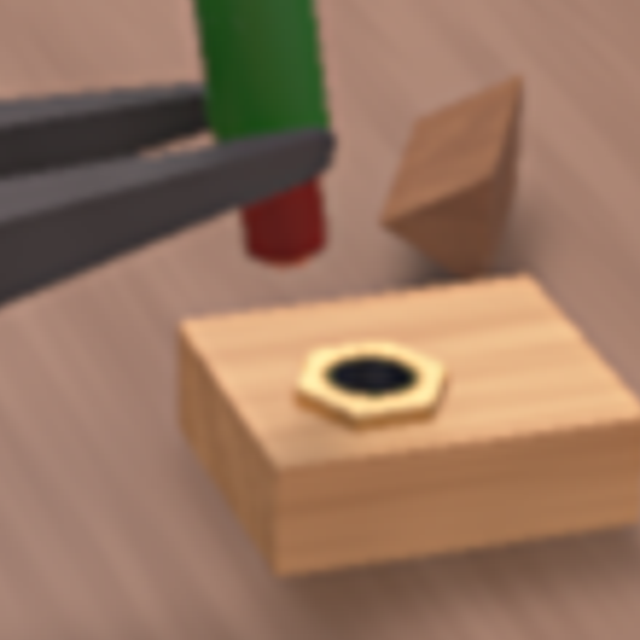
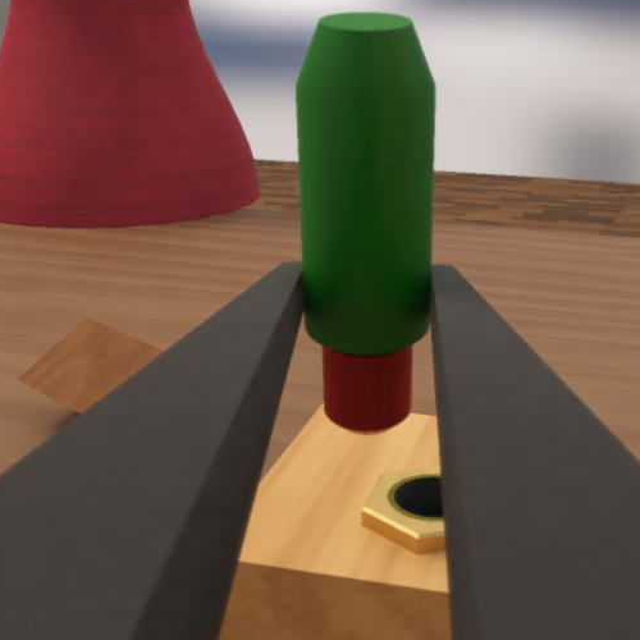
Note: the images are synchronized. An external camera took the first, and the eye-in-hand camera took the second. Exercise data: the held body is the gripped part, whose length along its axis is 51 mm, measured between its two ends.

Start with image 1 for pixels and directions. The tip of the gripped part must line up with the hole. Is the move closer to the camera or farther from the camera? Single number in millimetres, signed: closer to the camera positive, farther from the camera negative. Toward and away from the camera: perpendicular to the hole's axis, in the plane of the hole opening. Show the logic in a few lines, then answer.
Image 1: tip at (288, 253), hole at (371, 376)
Image 2: tip at (367, 417), hole at (434, 496)
Let g be the gap along the axis, d the offset away from image 1's camera, and s the offset to the right in image 1
s ≈ -11.5 mm
In image 1 it looks 15.5 mm out along the axis: 0.89 g + 0.46 d + 0.01 s = 15.5
In image 2 it looks -9.0 mm across the axis (right is positive): -0.86 d + 0.51 s = -9.0
Solving: g = 15.7 mm, d = 3.6 mm
Final answer: 3.6
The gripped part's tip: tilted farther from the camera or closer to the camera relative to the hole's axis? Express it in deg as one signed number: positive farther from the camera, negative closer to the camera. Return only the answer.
5
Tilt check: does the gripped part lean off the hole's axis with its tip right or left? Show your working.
Tip at (288, 253)
30 mm back along its center line: (260, 47)
If it were straight, that would be at (294, 37)
The difference has a component of 33.9 px left
At about 7.96 px/mm, that's 33.9 / 7.96 = 4.3 mm
Its top leans asin(4.3 / 30) = 8° that way, so its tip points right
Final answer: Right
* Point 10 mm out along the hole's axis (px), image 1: (374, 307)
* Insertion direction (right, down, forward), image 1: [0.00, 0.85, 0.53]
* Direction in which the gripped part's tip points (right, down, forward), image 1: [0.15, 0.80, 0.58]
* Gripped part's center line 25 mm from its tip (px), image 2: (366, 241)
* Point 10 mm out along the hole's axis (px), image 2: (436, 432)
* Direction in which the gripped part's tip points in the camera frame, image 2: [-0.02, 0.90, 0.43]
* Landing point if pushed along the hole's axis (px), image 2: (366, 524)
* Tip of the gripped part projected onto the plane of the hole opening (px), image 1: (284, 361)
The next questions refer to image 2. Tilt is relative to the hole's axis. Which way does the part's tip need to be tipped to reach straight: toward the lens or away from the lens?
Toward the lens, by 9°.
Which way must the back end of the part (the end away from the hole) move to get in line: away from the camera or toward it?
Away from the camera
